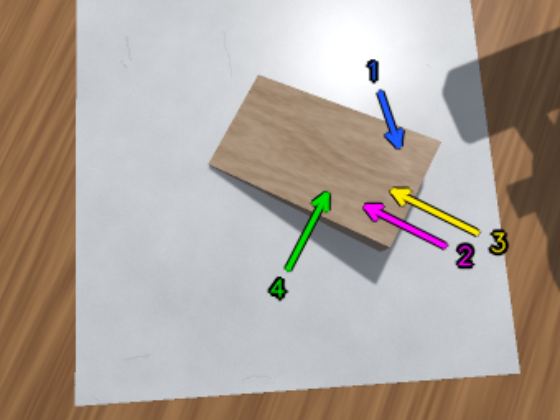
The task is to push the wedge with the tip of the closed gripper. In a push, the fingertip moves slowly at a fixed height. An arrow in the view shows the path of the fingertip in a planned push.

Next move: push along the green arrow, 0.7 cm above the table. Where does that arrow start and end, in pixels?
From (288, 268) to (326, 194)

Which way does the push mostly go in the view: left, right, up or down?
up

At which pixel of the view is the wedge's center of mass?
(341, 168)

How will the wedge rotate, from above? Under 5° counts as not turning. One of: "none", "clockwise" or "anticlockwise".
none
